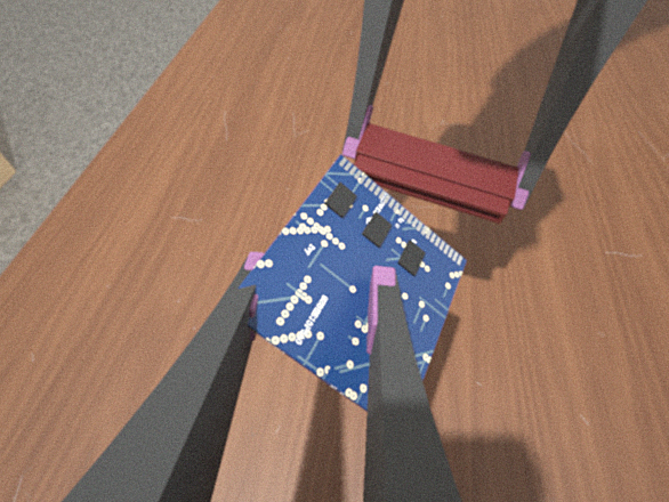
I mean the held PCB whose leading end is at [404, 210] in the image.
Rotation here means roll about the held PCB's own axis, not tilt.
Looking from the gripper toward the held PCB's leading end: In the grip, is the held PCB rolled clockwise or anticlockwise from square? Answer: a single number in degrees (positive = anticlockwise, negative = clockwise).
-26

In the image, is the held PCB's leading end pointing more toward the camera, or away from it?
Away

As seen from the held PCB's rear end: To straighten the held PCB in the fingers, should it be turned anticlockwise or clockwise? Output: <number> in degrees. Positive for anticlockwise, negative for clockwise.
+26
